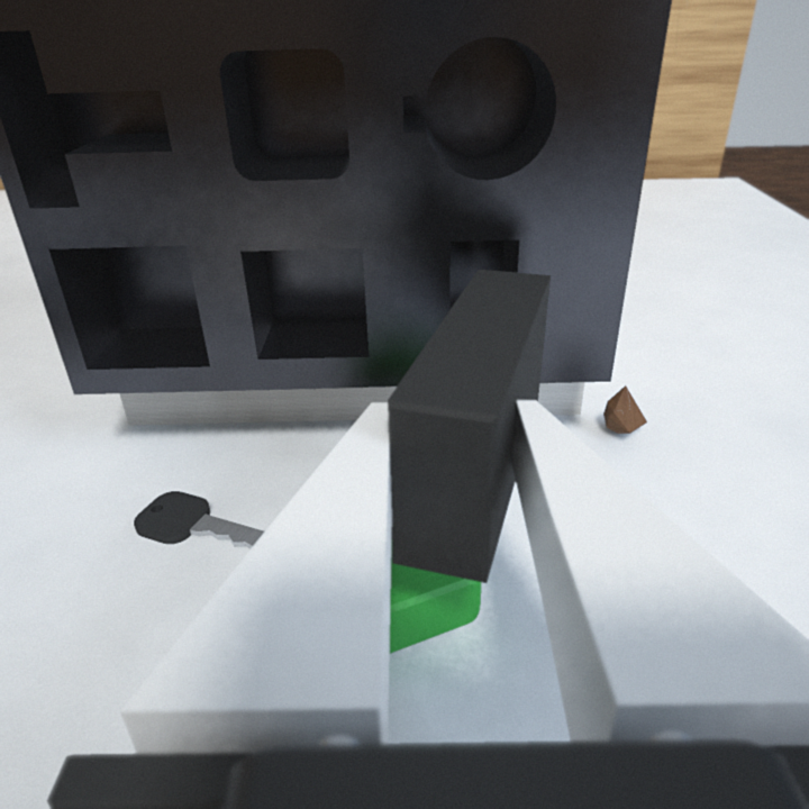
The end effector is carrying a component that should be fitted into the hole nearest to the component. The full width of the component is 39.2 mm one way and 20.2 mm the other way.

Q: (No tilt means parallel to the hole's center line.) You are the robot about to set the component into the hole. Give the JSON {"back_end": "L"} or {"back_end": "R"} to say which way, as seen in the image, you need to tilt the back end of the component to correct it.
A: {"back_end": "R"}
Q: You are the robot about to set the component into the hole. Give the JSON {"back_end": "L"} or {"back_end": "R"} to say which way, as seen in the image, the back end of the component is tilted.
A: {"back_end": "L"}
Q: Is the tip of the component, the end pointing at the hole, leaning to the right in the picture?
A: Yes
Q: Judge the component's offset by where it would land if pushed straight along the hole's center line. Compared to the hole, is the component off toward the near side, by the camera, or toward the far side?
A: Toward the far side, 3.7 mm.
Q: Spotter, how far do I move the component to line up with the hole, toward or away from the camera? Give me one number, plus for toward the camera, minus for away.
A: +3.7 mm
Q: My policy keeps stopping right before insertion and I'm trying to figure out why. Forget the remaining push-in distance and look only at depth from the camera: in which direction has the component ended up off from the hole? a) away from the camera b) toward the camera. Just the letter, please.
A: a
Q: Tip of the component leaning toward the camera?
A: No
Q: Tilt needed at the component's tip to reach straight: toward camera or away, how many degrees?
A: Toward, 8°
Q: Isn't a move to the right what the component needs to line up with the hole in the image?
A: No
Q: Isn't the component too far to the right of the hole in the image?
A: Yes
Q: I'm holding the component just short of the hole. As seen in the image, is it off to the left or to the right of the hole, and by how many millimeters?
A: To the right, 5.0 mm
